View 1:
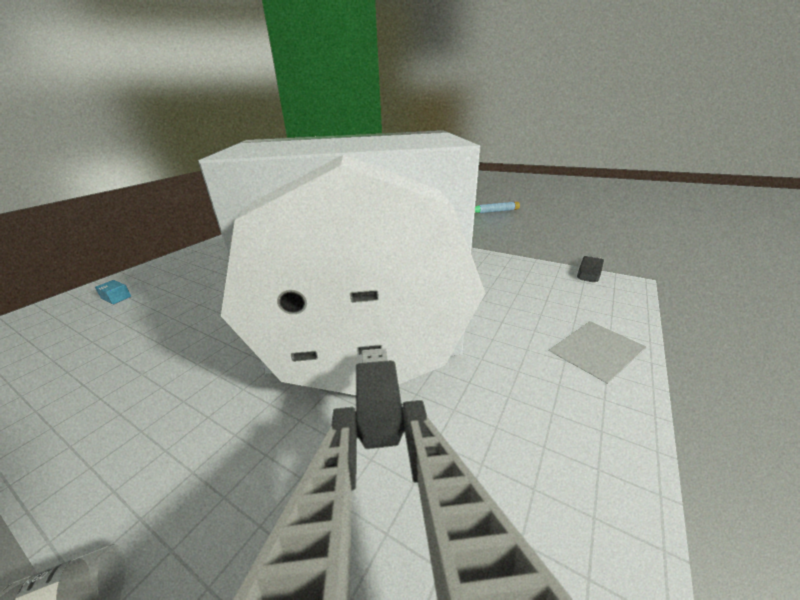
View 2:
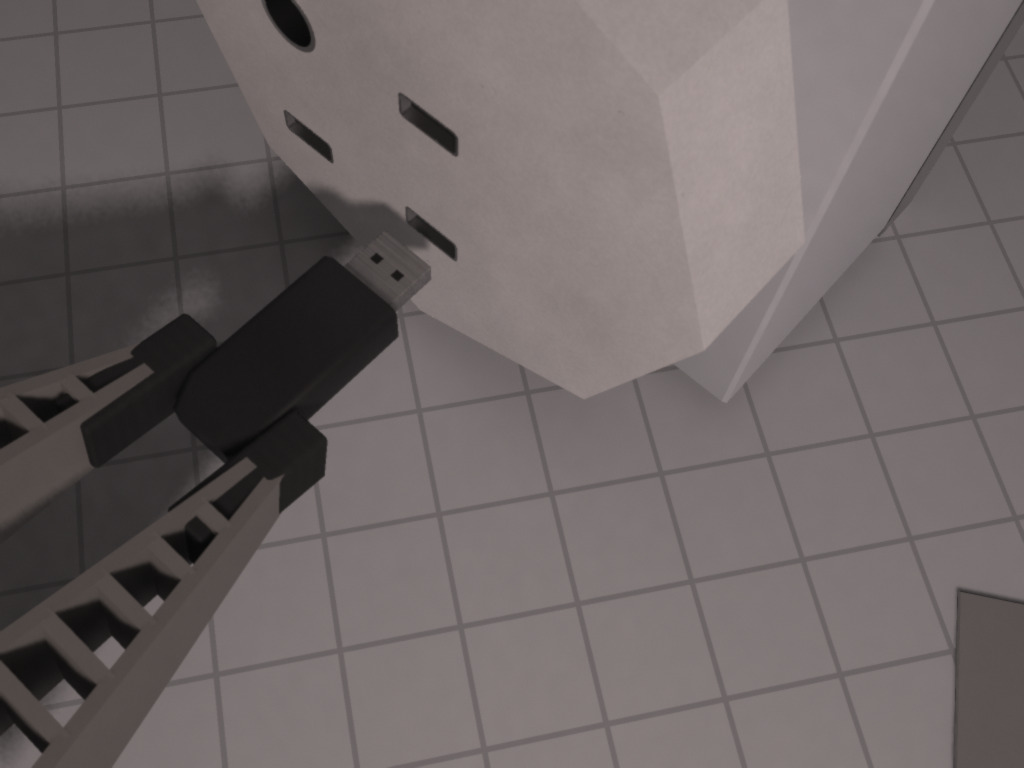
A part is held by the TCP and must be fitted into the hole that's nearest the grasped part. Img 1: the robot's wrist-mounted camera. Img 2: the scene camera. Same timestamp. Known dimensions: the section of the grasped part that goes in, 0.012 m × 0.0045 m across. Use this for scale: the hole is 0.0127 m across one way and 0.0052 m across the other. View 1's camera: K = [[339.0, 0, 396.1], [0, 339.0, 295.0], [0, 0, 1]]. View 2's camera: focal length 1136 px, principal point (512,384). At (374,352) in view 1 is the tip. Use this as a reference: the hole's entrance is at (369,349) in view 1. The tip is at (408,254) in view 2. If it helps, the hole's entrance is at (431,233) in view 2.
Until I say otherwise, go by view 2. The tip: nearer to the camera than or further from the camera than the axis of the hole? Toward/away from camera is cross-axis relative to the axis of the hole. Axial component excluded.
Nearer
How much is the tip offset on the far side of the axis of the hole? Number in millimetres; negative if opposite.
-5.9
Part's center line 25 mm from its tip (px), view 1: (377,389)
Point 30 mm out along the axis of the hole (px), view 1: (372,392)
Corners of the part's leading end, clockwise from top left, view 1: (362,350), (386,347), (386,354), (363,356)
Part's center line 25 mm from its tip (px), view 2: (312,340)
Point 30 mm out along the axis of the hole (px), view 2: (320,332)
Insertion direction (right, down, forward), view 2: [0.66, -0.66, 0.36]
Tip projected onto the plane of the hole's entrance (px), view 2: (440,226)
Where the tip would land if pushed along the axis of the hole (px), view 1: (373,341)
